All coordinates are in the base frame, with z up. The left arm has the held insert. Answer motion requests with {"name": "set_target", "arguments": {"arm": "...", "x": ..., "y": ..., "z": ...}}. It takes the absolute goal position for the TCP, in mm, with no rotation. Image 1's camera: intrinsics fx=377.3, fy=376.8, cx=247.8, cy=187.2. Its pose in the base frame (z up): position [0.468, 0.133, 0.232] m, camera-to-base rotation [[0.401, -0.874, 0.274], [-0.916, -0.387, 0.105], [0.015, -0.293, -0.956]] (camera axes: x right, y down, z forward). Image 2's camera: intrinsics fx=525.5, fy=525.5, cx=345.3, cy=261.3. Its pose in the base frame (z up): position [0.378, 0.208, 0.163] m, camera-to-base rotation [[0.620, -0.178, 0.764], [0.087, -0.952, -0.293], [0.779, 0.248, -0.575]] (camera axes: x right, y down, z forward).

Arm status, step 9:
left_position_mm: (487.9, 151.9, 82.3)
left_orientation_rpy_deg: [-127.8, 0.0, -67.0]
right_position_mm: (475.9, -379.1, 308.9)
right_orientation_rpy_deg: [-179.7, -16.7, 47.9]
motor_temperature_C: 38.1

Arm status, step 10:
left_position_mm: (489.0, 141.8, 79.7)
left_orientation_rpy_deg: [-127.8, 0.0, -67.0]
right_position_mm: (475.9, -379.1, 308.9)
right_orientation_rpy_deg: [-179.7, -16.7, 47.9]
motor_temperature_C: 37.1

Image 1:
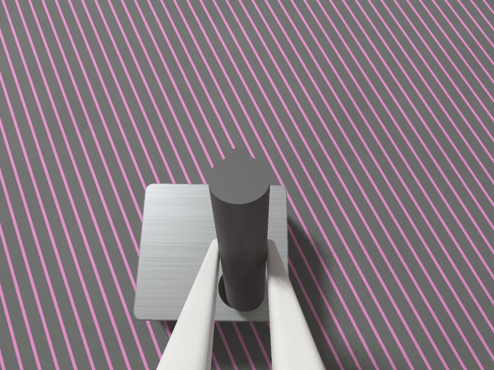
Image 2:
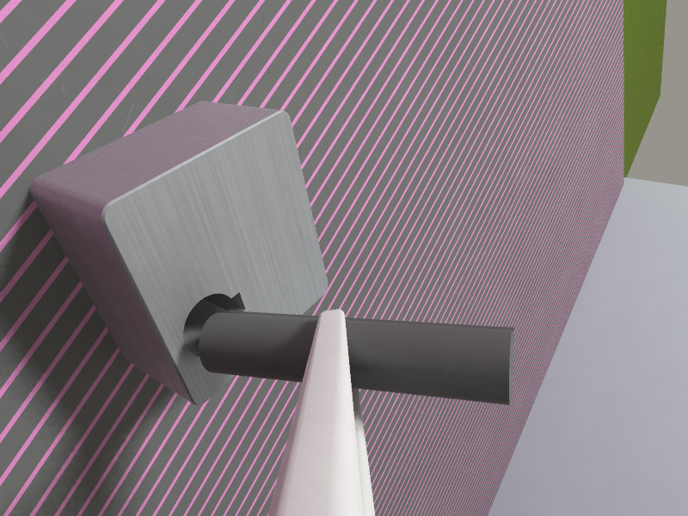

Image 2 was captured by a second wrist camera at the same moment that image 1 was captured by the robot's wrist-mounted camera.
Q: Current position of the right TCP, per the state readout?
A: (475.9, -379.1, 308.9)

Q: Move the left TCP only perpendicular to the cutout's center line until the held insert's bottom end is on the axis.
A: {"name": "set_target", "arguments": {"arm": "left", "x": 490.4, "y": 145.6, "z": 79.7}}

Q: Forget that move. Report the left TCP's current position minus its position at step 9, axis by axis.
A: (1.1, -10.1, -2.6)

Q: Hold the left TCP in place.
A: {"name": "set_target", "arguments": {"arm": "left", "x": 489.0, "y": 141.8, "z": 79.7}}
